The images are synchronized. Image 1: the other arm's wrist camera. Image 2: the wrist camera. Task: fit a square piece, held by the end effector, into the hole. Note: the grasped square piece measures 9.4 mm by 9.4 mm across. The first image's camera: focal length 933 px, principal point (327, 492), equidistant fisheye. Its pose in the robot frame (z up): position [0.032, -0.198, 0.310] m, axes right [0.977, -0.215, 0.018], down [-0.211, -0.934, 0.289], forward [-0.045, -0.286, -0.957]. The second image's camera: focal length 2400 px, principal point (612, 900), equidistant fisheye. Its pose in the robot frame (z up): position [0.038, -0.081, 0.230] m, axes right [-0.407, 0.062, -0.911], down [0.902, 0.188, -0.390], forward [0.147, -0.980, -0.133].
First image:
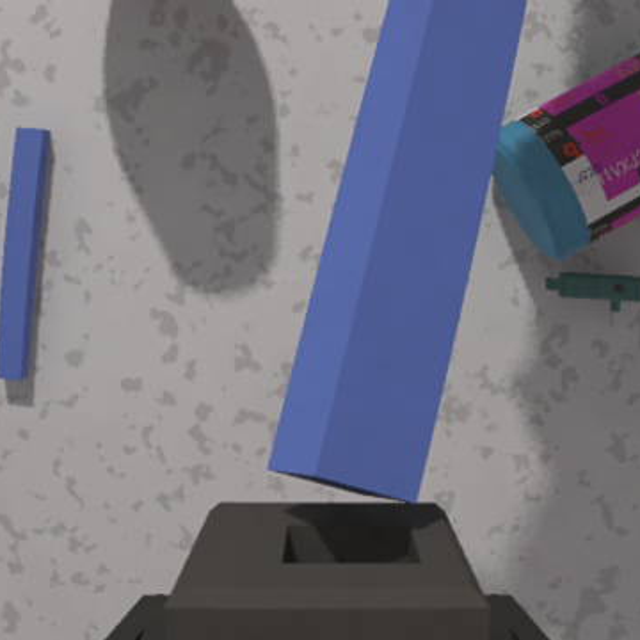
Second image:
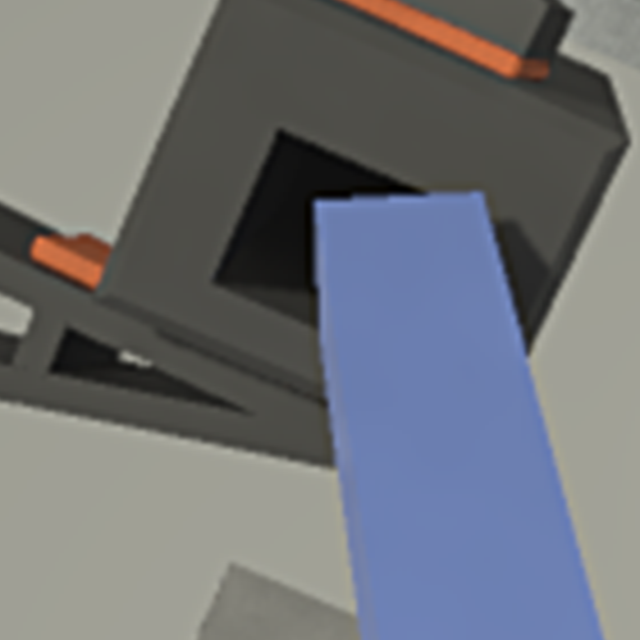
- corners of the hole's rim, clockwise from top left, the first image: (287, 525), (409, 525), (421, 563), (281, 563)
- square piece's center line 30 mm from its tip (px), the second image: (458, 561)
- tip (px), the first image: (339, 486)
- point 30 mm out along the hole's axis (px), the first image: (351, 150)
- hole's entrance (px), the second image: (322, 239)
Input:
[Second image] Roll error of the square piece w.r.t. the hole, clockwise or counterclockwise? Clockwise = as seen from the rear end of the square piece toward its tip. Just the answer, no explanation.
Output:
counterclockwise
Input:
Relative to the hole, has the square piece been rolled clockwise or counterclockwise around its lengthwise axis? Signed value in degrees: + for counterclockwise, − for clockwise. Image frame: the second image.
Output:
25
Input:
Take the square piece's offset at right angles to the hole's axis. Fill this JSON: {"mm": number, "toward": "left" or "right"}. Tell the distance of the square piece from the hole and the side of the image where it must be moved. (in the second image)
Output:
{"mm": 5, "toward": "left"}
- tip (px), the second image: (399, 269)
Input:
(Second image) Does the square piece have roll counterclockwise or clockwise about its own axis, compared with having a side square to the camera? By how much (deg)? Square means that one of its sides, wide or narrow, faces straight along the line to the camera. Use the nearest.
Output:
clockwise, 9°
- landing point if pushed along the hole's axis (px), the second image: (403, 261)
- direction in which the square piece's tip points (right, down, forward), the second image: [-0.16, -0.67, 0.72]
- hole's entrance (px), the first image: (350, 543)
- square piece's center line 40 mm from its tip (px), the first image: (442, 59)
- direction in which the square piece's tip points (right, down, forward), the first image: [-0.24, 0.97, -0.04]
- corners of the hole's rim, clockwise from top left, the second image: (278, 127), (437, 196), (366, 351), (209, 283)
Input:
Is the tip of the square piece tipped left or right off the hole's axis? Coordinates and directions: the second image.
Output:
left
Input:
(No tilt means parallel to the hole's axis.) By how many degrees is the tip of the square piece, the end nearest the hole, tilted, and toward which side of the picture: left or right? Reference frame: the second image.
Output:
8° to the left
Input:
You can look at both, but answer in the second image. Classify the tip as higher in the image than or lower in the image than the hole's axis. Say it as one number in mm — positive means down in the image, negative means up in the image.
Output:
1
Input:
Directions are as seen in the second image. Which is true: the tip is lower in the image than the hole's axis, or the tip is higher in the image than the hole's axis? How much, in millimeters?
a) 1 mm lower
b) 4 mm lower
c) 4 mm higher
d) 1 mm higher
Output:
a
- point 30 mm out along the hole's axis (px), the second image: (262, 326)
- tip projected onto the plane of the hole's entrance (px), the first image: (339, 526)
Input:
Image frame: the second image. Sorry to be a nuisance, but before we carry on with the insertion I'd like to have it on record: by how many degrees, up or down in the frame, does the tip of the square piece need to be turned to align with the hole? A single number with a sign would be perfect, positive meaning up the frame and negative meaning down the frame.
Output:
-19°
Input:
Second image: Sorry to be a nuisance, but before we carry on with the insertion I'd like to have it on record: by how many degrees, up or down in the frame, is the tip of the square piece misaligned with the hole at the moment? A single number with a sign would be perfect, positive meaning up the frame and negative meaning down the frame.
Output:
+19°
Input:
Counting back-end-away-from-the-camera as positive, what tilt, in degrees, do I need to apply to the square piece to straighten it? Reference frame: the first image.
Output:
-16 degrees
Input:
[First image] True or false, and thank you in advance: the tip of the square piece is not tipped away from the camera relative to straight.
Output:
True
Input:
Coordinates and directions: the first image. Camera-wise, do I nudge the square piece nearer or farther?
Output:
nearer
